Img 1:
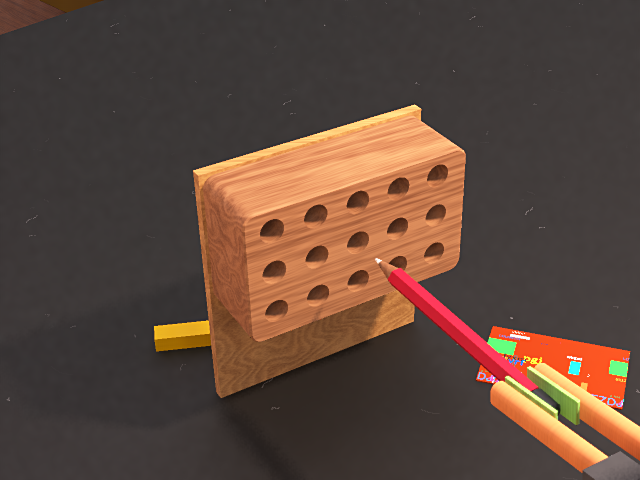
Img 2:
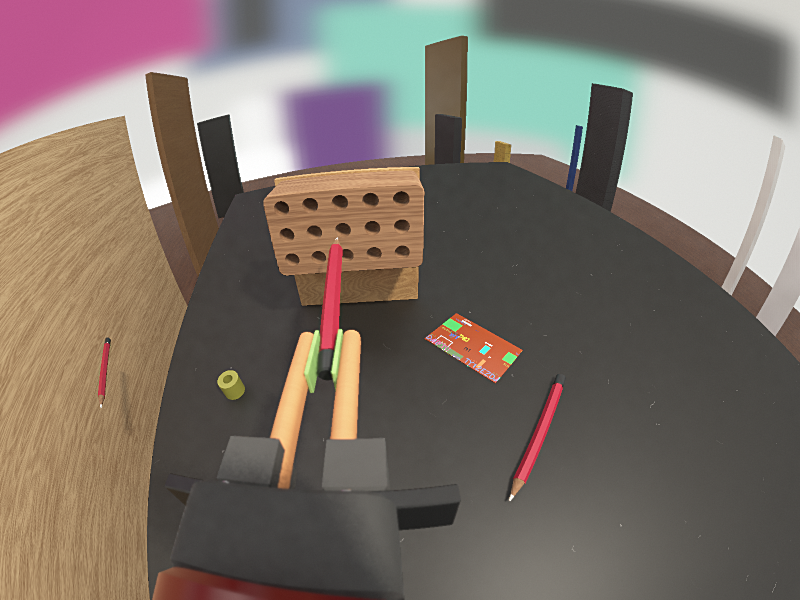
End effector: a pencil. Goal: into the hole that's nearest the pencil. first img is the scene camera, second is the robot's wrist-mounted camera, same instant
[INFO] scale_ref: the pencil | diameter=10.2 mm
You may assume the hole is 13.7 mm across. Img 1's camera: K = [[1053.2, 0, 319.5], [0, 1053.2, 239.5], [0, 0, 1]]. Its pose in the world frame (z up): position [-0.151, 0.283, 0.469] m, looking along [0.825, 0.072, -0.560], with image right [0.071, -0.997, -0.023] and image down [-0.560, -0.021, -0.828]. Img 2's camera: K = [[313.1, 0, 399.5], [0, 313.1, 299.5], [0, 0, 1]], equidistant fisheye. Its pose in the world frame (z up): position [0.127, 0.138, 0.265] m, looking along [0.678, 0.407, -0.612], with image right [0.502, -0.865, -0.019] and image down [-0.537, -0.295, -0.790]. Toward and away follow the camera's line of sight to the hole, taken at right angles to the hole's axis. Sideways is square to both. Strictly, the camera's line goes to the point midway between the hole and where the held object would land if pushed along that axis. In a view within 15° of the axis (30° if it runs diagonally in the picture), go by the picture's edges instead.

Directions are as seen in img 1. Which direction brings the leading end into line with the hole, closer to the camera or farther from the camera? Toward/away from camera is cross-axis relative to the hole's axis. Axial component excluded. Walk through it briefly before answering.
Img 1: leading end at [376, 259], hole at [358, 242]
Img 2: leading end at [337, 238], hole at [343, 230]
Let g be the gap along the axis, d the offset away from img 1's camera, and s the offset downward in img 1
s ≈ 0.1 mm
In img 1 it looks 12.5 mm out along the axis: 0.71 g + 0.7 d = 12.5
In img 2 it looks -3.3 mm across the axis (right is positive): 0.81 d - 0.58 s = -3.3
Solving: g = 21.6 mm, d = -4.0 mm
So: Farther

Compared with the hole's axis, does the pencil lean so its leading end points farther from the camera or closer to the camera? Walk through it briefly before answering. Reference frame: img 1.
If it were straight, the pencil would be seen about 47° from end-on
It's seen about 50° from end-on
Its back end leans 50 - 47 = 3° farther from the camera, so its leading end points closer to the camera
So: Closer
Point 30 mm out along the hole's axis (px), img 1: [389, 270]
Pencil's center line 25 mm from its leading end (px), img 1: [405, 284]
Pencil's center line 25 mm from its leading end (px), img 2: [335, 254]
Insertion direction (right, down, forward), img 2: [-0.07, -0.61, 0.79]
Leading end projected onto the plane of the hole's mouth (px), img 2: [339, 227]
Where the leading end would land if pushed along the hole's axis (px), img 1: [354, 239]

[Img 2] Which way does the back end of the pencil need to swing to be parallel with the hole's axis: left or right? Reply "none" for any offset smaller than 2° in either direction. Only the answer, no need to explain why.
Left

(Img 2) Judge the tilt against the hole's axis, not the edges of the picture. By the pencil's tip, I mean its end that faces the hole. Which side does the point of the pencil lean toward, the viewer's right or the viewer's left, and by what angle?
The viewer's left, 3°

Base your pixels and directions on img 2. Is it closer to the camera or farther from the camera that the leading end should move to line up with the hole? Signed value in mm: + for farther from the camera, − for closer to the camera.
2.2

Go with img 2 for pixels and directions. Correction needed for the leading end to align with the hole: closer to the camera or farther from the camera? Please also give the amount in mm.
2.2 mm farther
